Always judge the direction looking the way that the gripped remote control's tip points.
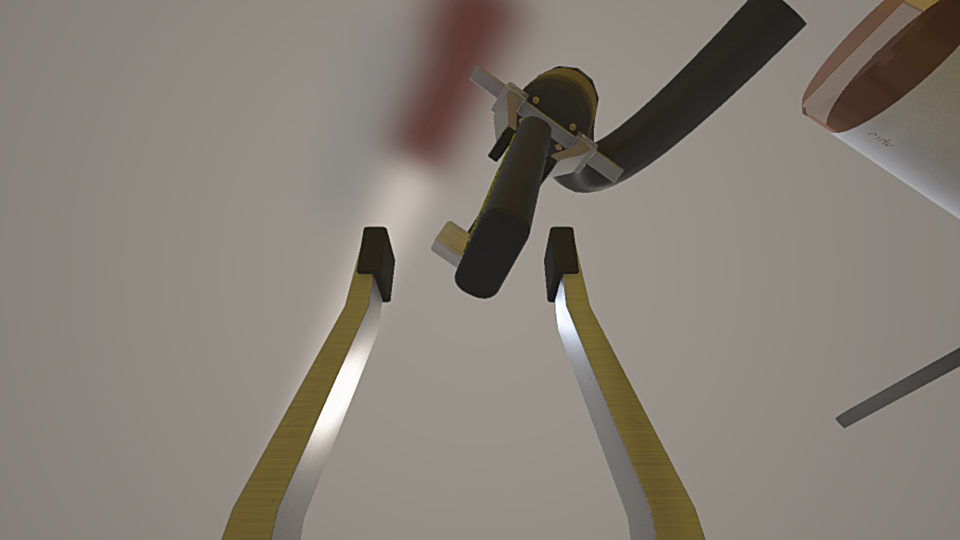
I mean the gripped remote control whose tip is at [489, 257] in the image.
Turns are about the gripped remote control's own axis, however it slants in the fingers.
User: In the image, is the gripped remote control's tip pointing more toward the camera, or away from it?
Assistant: Toward
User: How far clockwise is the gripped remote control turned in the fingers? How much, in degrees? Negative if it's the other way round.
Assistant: +8
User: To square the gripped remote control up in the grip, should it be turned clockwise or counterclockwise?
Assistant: Counterclockwise
